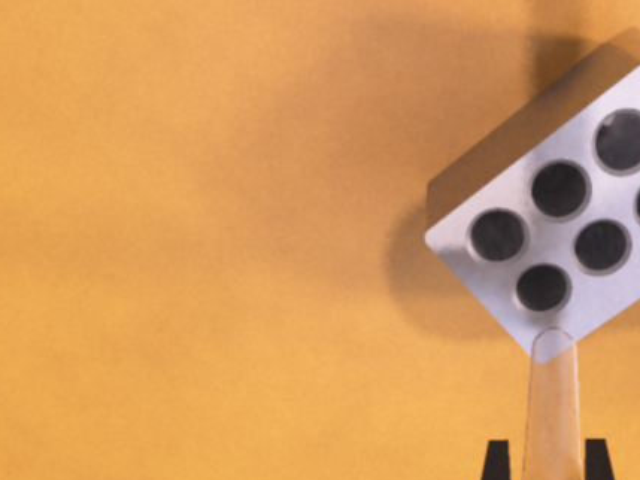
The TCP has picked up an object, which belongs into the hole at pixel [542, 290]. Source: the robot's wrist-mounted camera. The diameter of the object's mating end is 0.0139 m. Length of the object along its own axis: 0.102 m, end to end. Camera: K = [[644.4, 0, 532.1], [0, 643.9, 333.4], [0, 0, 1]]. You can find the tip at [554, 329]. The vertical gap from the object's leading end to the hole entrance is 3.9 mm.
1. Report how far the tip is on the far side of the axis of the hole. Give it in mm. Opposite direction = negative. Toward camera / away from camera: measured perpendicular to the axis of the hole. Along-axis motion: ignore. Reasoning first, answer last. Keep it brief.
Tip at [554, 329], hole at [542, 290]
Gap along the axis ≈ 3.9 mm
Pushed straight in, it lands at [552, 323]
Its miss has a component of 34.0 px away from the camera
Scale that way ≈ 2.66 px/mm
Offset = 34.0 / 2.66 = 12.8 mm
So: 12.8
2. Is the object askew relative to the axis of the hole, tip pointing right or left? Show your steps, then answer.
Tip at [554, 329]
50 mm back along its center line: [552, 422]
If it were straight, that would be at [584, 425]
The difference has a component of 29.8 px left
At about 3.85 px/mm, that's 29.8 / 3.85 = 7.7 mm
Its tail end leans asin(7.7 / 50) = 9° that way, so its tip points right
So: Right
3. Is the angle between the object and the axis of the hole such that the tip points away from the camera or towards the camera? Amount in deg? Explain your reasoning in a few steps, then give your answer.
If it were straight, the object would be seen about 32° from end-on
It's seen about 29° from end-on
Its tail end leans 32 - 29 = 3° towards the camera, so its tip points away from the camera
So: Away, 3°
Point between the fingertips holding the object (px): [547, 477]
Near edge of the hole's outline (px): [535, 268]
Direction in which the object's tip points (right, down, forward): [0.04, -0.49, 0.87]
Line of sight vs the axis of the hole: 28°
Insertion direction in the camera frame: [-0.13, -0.51, 0.85]
